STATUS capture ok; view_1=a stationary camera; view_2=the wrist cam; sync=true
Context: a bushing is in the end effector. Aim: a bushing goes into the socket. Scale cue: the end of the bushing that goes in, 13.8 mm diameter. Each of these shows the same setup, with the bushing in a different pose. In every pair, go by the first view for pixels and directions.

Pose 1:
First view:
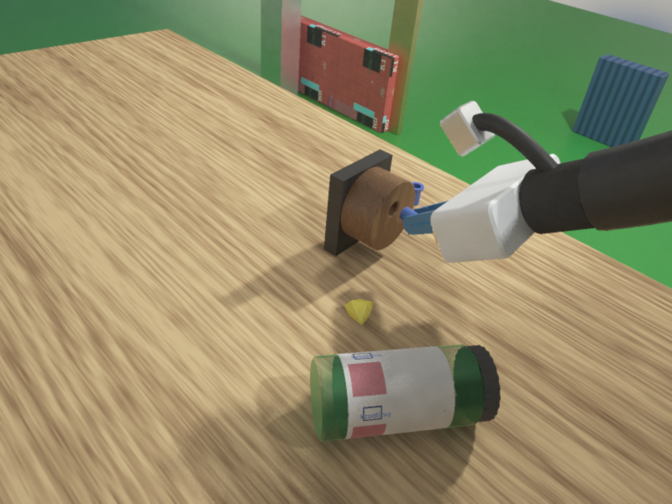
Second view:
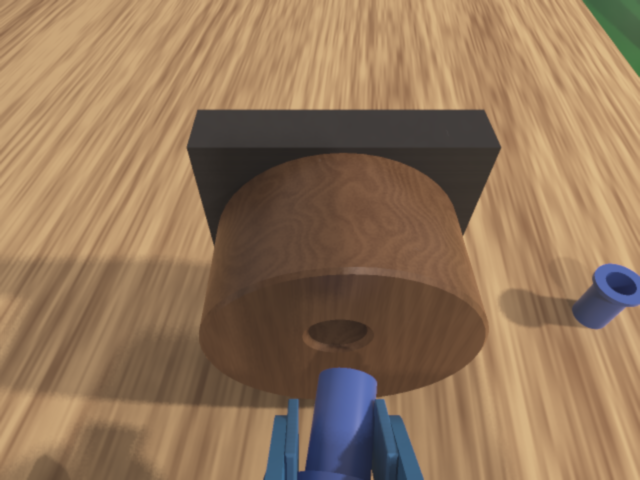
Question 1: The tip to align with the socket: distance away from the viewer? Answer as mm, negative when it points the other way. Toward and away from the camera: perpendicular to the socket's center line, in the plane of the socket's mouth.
-1

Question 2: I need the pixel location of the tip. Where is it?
(404, 213)

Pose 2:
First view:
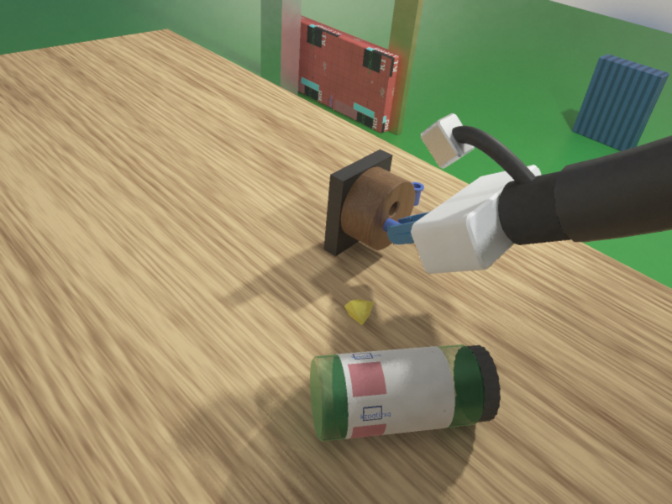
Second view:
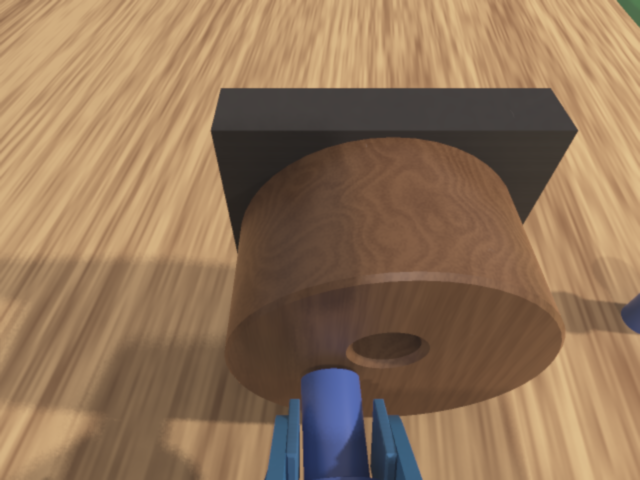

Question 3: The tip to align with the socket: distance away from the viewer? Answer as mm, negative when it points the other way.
3

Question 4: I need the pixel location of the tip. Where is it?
(386, 224)

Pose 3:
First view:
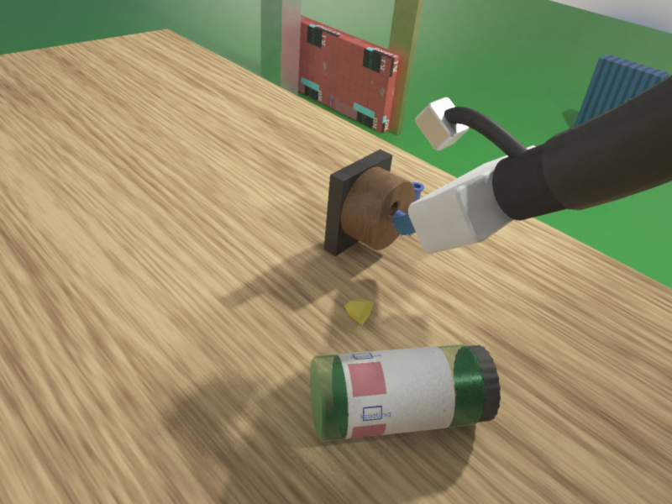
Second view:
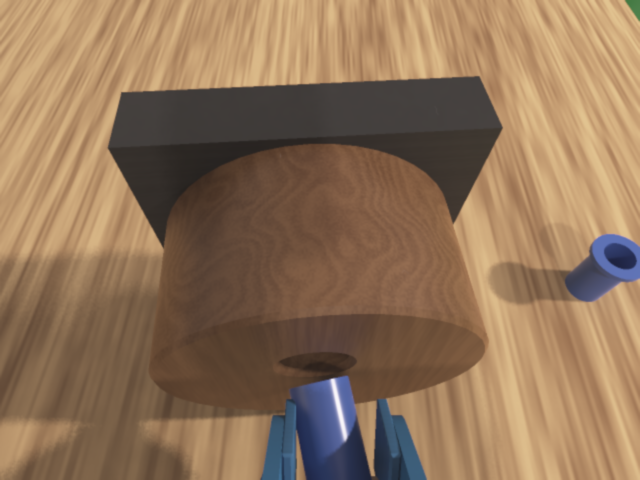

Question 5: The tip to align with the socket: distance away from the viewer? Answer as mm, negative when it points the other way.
-5

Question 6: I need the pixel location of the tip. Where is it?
(395, 215)

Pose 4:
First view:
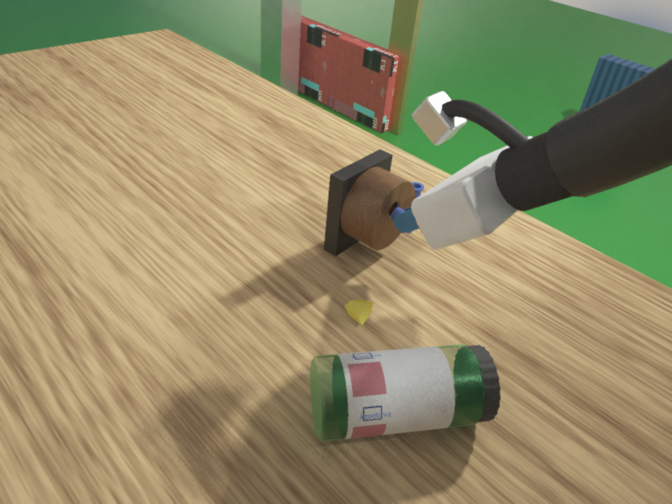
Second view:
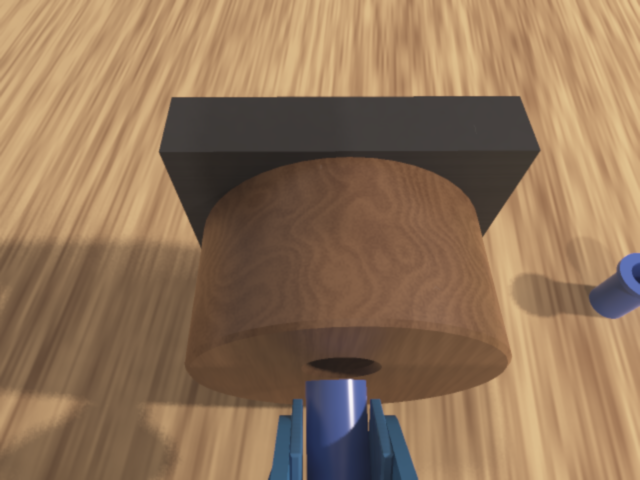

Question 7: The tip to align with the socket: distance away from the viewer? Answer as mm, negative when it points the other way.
0

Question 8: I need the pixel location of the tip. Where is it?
(394, 212)

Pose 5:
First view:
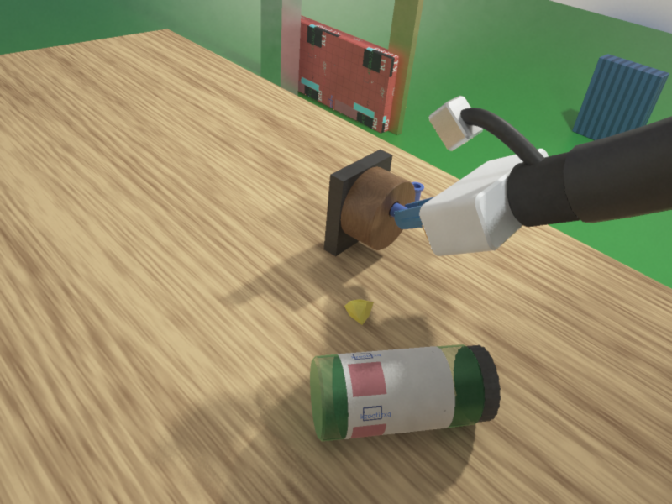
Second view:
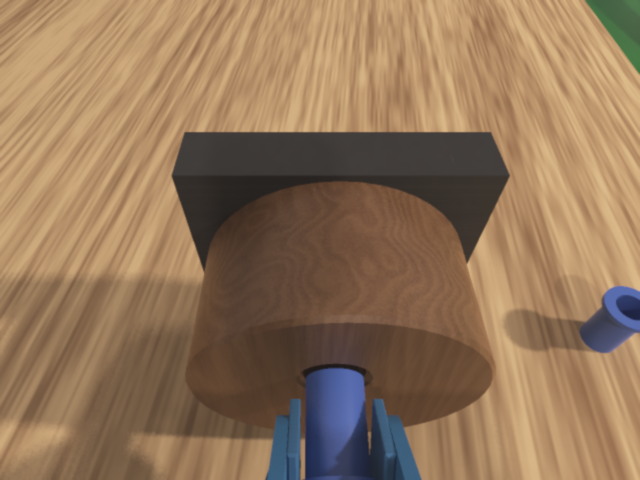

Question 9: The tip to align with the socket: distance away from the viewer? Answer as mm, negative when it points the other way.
0

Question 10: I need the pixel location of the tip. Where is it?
(394, 209)
